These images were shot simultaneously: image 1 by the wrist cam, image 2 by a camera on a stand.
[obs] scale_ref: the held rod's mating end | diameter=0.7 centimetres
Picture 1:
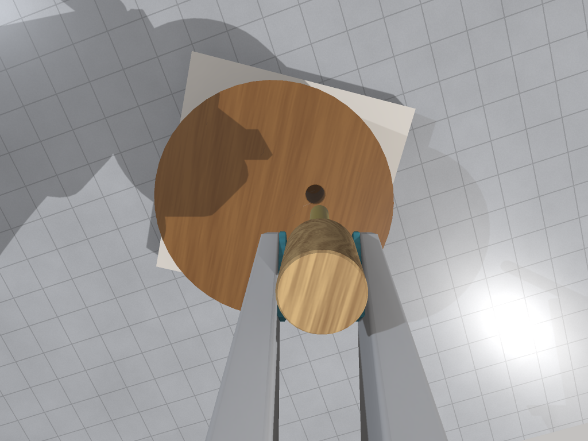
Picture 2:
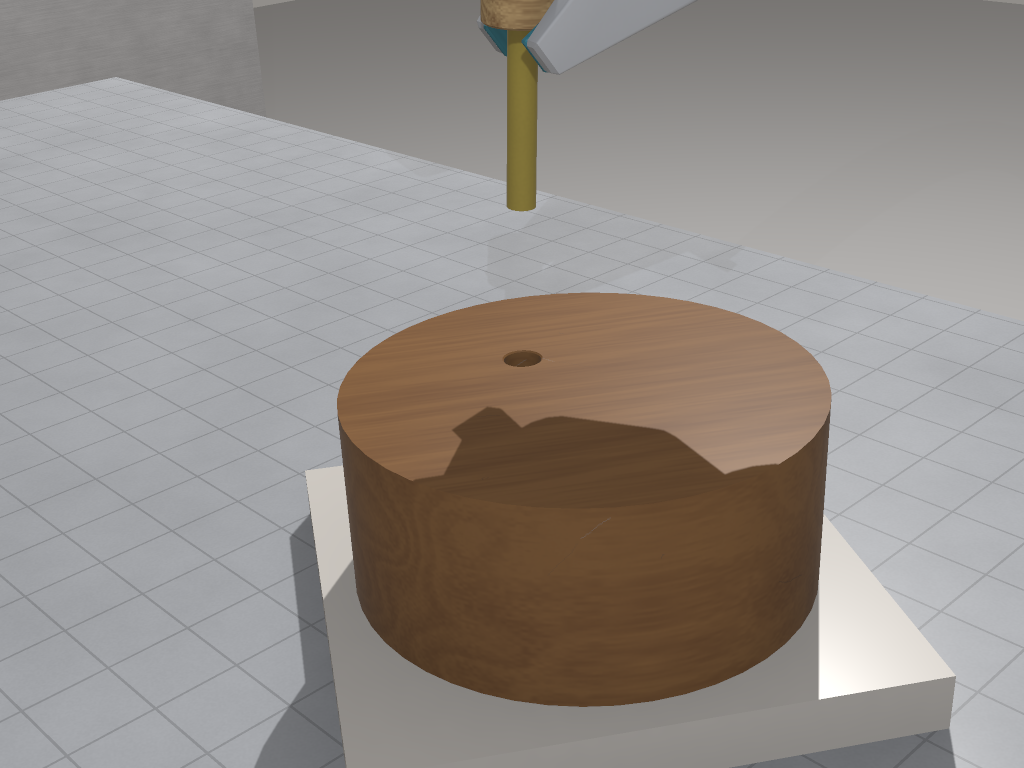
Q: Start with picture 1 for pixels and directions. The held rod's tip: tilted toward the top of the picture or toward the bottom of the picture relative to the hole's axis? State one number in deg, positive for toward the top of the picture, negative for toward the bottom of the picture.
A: 2
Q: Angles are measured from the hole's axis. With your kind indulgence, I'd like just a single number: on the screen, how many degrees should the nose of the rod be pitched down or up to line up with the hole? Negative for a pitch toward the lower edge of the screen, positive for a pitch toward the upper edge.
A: -2°
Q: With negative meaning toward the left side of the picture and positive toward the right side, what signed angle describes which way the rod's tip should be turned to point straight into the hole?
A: -2°
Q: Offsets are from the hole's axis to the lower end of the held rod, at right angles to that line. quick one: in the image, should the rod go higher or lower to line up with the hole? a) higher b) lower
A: a
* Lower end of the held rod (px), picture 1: (319,213)
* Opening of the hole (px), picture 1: (315,194)
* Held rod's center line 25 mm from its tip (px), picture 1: (319,232)
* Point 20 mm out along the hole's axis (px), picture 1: (316,201)
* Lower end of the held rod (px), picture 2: (521,206)
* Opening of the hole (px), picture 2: (522,358)
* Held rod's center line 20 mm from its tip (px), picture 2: (522,124)
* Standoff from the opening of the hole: 40 mm
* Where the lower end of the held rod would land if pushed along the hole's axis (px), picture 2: (527,357)
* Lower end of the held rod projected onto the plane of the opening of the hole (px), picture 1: (315,197)
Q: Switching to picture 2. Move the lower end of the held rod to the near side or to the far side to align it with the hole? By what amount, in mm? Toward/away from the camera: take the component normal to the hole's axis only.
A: Near side, 1 mm
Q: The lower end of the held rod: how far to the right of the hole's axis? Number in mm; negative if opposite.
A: 1
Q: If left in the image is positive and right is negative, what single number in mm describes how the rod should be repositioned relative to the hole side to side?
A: +1 mm
